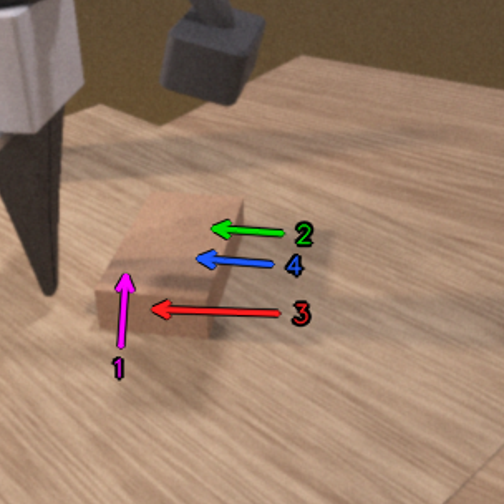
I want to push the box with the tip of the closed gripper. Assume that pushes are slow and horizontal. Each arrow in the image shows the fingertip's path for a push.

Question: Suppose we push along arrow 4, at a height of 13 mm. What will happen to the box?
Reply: It slides along with almost no turn.
